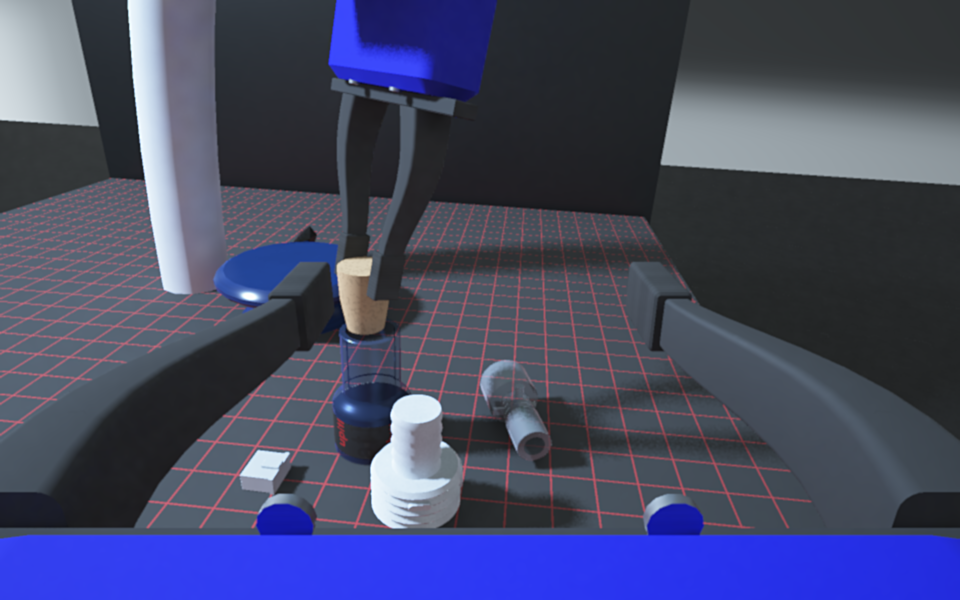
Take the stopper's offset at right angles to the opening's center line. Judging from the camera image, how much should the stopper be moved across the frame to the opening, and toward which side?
2.0 mm toward the right
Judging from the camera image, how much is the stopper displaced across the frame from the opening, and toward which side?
2.0 mm toward the left
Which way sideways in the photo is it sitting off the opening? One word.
left
